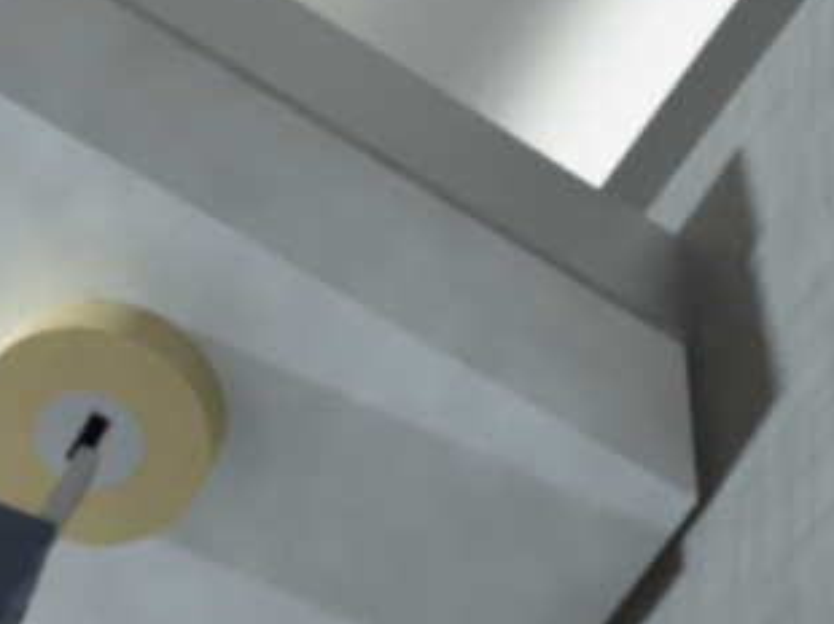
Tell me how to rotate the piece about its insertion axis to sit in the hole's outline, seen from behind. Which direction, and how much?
Clockwise, 10 degrees

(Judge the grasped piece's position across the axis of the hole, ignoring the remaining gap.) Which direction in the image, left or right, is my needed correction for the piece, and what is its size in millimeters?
Left, 6.5 mm

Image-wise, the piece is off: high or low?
High

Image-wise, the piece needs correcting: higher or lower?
Lower

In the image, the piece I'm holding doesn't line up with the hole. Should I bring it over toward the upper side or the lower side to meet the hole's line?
lower
